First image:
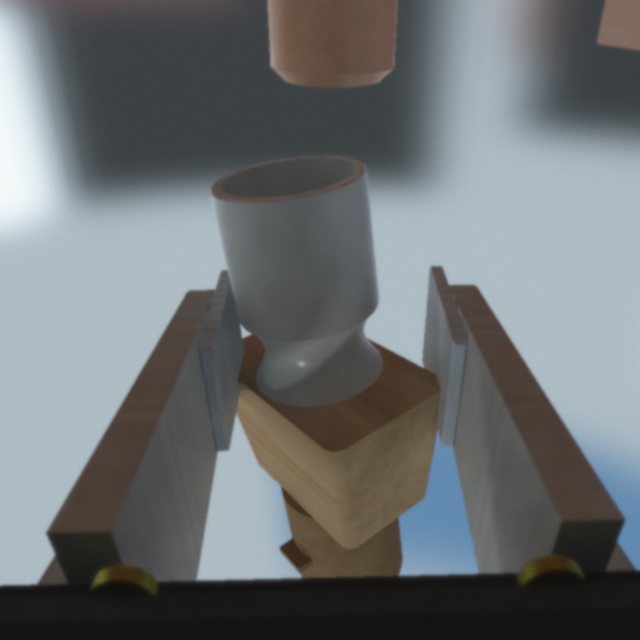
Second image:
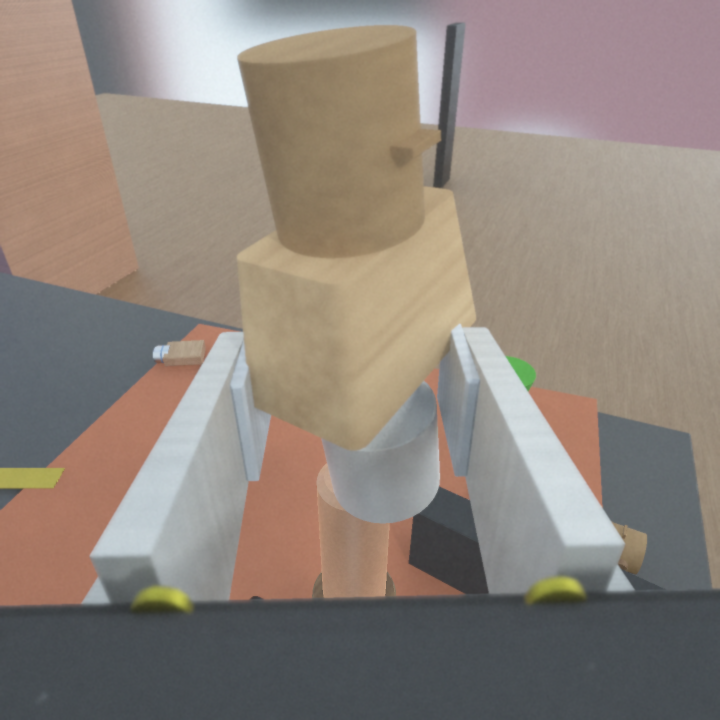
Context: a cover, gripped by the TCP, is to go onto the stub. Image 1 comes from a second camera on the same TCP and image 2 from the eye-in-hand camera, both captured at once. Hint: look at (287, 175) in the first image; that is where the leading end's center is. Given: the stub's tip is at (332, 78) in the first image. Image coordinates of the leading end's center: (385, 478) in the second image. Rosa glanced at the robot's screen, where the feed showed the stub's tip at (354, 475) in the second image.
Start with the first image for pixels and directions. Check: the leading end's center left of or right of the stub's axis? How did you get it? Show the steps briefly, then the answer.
Leading end at (287, 175), stub at (332, 78)
Gap along the axis ≈ 12.0 mm
Pushed straight on, it lands at (284, 92)
Its miss has a component of 48.3 px left
Scale that way ≈ 6.65 px/mm
Offset = 48.3 / 6.65 = 7.3 mm
Final answer: left
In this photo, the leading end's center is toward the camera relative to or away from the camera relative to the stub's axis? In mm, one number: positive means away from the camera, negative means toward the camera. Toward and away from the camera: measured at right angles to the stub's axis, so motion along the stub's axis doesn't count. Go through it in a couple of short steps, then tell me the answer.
The first image: leading end at (287, 175), stub at (332, 78)
The second image: leading end at (385, 478), stub at (354, 475)
Let g be the gap along the axis, d the offset away from the first image's camera, and s the offset to the right in the first image
s ≈ -7.3 mm
In the first image it looks 13.7 mm out along the axis: 0.99 g - 0.15 d - 0.01 s = 13.7
In the second image it looks -0.5 mm out along the axis: 0.67 g + 0.74 d + 0.01 s = -0.5
Solving: g = 12.0 mm, d = -11.5 mm
Final answer: -11.5
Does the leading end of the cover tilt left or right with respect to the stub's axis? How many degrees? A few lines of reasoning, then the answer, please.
Leading end at (287, 175)
50 mm back along its center line: (329, 432)
If it were straight, that would be at (297, 426)
The difference has a component of 31.9 px right
At about 5.16 px/mm, that's 31.9 / 5.16 = 6.2 mm
Its back end leans asin(6.2 / 50) = 7° that way, so its leading end points left
Final answer: 7° left
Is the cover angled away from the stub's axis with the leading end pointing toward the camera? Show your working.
Leading end at (287, 175)
50 mm back along its center line: (329, 432)
If it were straight, that would be at (297, 426)
The difference has a component of 8.0 px toward the camera
At about 3.47 px/mm, that's 8.0 / 3.47 = 2.3 mm
Its back end leans asin(2.3 / 50) = 3° that way, so its leading end points away from the camera
Final answer: no
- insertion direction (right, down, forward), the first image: [0.00, -0.86, -0.51]
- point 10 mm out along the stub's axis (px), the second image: (354, 447)
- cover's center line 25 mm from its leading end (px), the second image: (374, 395)
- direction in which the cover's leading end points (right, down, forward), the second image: [0.12, 0.78, 0.61]
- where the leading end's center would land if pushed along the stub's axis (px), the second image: (384, 513)
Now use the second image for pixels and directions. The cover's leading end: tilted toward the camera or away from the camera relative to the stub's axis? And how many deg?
3° away
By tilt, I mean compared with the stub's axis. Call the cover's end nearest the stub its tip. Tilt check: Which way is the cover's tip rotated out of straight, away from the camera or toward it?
The tip is rotated 3° away from the camera.
